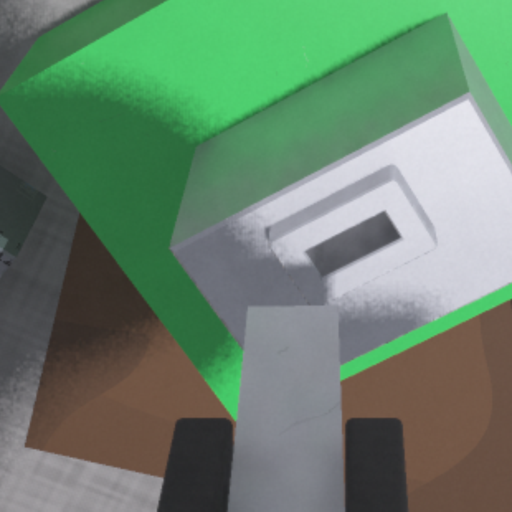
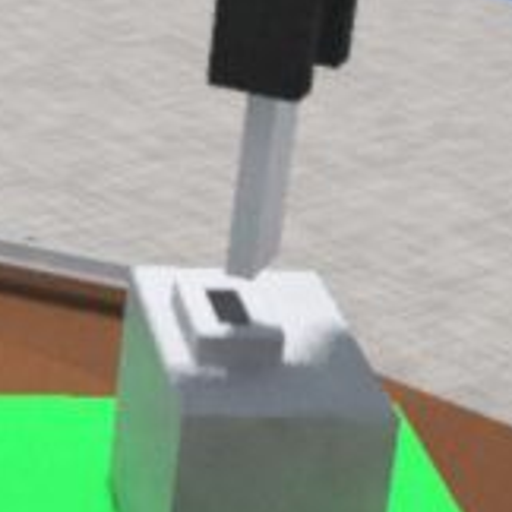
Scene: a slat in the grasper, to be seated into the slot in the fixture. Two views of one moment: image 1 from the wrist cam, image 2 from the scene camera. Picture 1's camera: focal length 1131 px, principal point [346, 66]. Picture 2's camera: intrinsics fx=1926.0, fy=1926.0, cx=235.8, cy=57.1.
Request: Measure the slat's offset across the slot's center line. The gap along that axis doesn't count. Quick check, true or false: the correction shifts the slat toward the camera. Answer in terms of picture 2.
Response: False

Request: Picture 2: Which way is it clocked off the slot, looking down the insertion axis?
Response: Clockwise

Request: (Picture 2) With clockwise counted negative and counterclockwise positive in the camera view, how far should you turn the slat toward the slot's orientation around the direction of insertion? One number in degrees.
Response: +30°

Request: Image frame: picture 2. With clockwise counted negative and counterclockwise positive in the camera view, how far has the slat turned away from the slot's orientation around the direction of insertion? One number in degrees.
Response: -30°

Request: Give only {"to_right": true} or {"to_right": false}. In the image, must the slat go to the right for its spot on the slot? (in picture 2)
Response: {"to_right": false}
